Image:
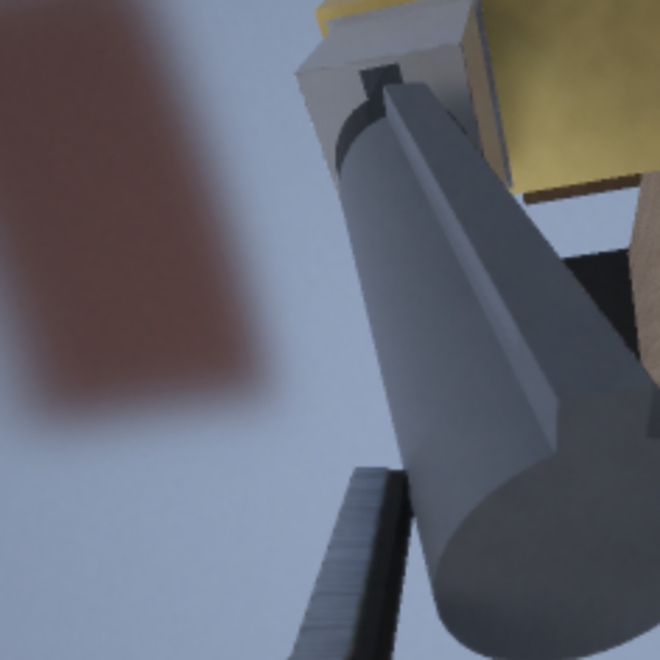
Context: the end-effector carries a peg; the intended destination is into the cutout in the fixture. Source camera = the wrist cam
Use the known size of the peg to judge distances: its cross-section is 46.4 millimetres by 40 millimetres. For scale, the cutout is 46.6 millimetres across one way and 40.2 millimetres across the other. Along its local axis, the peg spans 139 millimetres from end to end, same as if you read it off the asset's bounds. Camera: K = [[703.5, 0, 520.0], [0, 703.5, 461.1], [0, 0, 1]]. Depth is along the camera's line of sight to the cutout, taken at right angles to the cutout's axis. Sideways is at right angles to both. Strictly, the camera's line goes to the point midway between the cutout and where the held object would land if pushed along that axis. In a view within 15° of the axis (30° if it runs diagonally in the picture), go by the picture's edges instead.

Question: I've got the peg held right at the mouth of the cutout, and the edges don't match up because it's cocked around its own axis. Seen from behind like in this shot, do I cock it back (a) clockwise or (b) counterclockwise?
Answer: b
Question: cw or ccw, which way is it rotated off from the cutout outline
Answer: cw
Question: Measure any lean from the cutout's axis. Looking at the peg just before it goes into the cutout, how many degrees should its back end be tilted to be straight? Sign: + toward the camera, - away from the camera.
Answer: -9°
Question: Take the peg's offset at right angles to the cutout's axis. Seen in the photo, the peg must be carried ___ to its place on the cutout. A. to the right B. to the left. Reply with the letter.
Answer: B
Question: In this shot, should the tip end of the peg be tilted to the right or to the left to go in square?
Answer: It should be tilted to the right.
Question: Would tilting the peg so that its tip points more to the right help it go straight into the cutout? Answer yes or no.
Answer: yes
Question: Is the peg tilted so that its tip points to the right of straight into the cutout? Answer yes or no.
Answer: no
